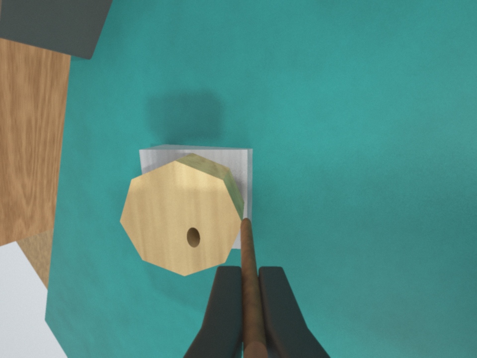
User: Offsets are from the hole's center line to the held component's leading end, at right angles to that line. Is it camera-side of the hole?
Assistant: Yes.

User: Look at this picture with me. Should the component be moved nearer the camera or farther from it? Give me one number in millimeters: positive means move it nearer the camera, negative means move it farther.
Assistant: -16.2 mm

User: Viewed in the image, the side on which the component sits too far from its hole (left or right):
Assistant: Right

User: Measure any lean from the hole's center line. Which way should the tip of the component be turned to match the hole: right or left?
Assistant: Right

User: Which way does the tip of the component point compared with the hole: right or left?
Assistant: Left
